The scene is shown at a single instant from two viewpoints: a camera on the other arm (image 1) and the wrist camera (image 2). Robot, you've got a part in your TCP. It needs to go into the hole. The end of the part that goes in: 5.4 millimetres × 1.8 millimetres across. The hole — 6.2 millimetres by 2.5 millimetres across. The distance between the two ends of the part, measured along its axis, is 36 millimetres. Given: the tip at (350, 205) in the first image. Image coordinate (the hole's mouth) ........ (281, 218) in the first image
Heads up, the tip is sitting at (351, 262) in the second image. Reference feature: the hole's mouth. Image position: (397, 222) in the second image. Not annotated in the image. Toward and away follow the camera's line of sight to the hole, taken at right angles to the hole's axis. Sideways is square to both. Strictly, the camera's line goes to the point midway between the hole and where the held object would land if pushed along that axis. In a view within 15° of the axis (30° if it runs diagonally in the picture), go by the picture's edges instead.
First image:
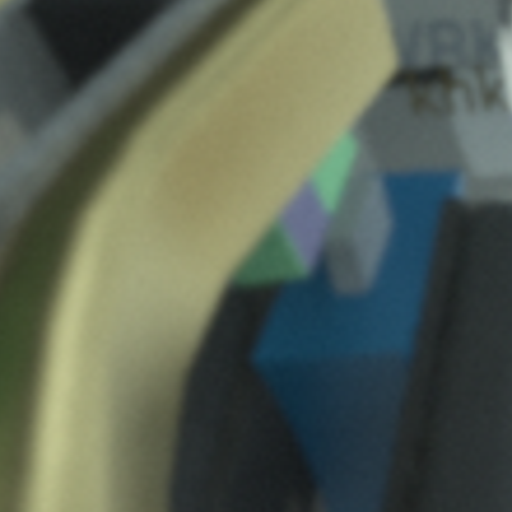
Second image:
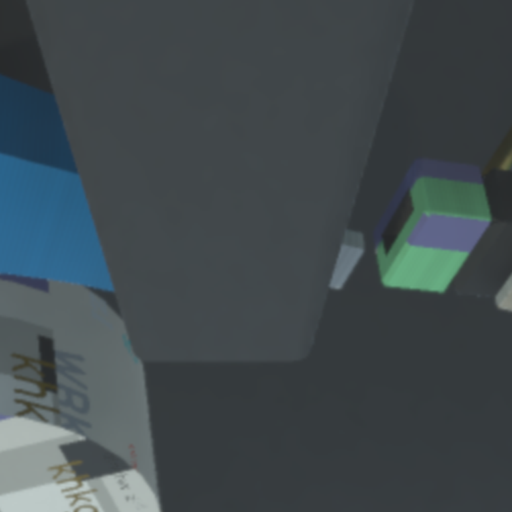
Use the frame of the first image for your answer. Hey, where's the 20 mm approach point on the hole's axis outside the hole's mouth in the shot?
(381, 405)

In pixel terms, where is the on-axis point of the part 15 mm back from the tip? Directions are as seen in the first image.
(389, 353)

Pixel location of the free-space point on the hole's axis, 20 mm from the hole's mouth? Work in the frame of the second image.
(177, 195)

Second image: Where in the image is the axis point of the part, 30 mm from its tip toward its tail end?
(14, 183)

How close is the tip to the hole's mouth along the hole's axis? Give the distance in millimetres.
3.3 mm

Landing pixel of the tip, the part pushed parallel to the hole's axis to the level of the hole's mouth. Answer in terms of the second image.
(386, 265)

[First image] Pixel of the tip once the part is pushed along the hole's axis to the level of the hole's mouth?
(334, 171)

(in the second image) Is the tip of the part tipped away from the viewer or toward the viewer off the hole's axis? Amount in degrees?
toward, 3°

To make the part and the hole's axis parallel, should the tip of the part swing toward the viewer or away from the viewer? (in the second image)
away

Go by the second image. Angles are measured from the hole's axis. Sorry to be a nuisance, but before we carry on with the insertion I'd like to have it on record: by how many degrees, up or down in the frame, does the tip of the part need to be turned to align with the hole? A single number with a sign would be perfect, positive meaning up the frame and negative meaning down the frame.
+6°

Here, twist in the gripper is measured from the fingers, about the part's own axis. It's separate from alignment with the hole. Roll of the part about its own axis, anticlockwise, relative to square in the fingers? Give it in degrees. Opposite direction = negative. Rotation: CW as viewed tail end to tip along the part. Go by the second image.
0
